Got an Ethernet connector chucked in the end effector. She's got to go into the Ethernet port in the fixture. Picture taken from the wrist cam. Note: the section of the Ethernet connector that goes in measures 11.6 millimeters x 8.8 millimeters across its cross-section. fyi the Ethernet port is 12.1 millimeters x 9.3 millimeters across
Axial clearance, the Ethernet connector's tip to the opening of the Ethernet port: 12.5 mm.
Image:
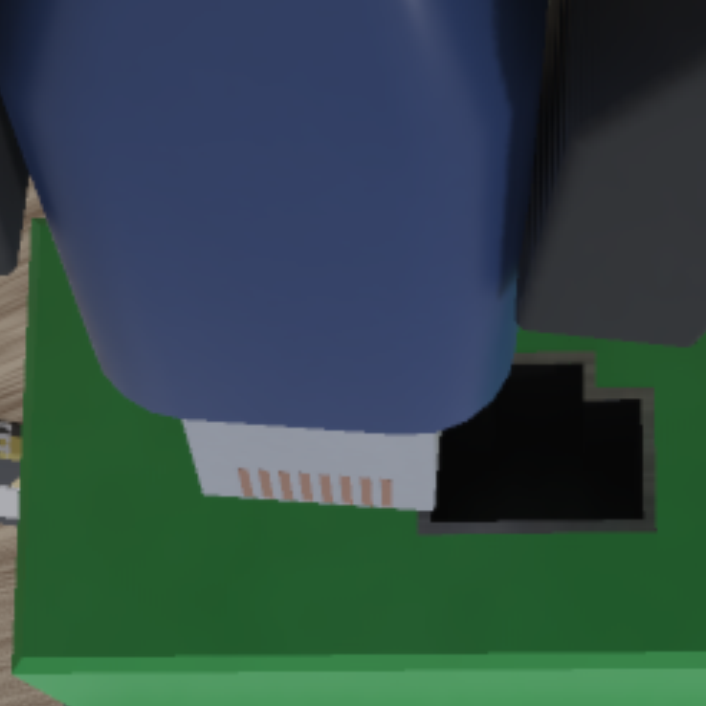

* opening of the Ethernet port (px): (536, 460)
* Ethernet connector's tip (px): (324, 444)
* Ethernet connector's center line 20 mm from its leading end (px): (300, 246)
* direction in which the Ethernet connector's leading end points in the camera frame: [-0.01, 0.31, 0.95]
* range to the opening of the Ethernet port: 11.1 cm
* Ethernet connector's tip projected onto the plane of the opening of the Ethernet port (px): (352, 505)

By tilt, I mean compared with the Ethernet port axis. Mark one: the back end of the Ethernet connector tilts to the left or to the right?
right

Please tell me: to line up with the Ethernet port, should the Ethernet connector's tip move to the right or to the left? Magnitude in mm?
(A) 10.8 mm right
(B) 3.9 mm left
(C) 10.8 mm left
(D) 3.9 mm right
A

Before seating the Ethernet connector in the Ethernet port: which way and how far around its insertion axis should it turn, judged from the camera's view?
counterclockwise 3.9°

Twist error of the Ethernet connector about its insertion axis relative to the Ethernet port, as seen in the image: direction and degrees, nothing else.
clockwise 3.9°

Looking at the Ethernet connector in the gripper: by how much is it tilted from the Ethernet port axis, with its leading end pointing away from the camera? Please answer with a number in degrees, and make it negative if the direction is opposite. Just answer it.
-6.5

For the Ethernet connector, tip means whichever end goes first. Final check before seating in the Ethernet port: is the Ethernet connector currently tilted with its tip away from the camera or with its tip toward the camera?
It is tilted with its tip 6.5° toward the camera.
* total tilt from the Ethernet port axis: 8.9°
